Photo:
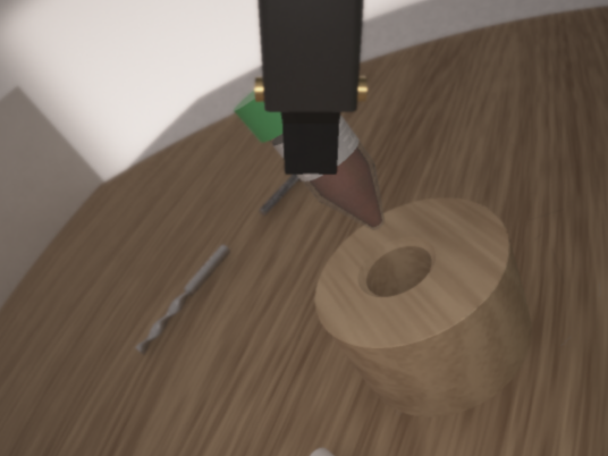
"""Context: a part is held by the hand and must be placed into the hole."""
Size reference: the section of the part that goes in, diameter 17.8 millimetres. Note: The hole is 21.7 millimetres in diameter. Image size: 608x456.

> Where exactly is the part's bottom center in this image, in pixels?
[377, 224]
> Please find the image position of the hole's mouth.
[395, 265]
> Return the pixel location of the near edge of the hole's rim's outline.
[406, 286]
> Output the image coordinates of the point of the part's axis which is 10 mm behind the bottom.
[358, 197]
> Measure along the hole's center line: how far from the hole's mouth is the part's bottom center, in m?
0.018 m
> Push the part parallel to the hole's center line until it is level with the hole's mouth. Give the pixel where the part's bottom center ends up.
[402, 270]
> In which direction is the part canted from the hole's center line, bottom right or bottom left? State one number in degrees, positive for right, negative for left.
6
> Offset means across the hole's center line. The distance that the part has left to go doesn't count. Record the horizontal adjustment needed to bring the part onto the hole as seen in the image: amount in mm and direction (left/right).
1 mm left
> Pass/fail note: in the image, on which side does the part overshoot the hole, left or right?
Right
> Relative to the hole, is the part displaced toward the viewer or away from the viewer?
Toward the viewer
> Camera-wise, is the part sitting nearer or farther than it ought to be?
nearer
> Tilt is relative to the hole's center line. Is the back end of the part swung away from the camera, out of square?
Yes
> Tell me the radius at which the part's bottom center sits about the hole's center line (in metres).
0.004
